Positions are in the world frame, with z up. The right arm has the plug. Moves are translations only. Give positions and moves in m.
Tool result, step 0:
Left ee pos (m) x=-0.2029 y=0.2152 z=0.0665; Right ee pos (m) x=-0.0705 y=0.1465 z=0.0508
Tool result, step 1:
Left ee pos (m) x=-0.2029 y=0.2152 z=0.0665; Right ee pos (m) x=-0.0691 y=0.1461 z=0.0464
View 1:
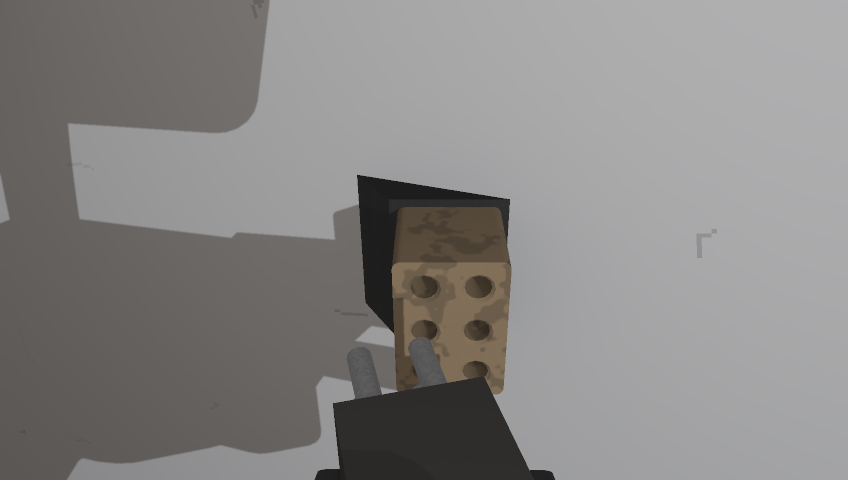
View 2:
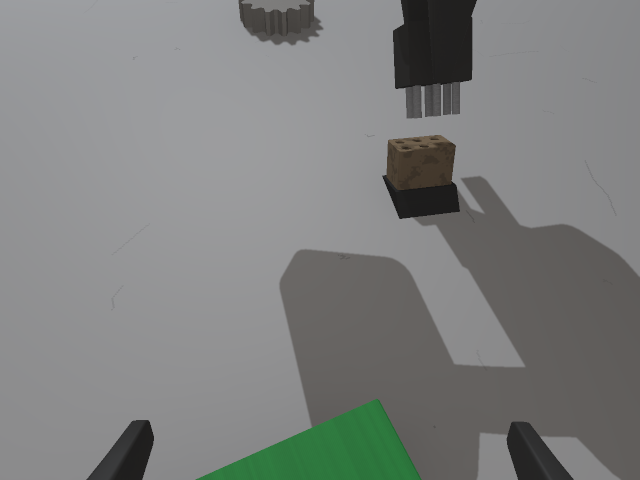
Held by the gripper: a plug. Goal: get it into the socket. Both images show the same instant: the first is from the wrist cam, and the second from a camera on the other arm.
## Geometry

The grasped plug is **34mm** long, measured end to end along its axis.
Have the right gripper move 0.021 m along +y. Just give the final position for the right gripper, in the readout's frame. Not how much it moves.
x=-0.0691 y=0.1671 z=0.0464
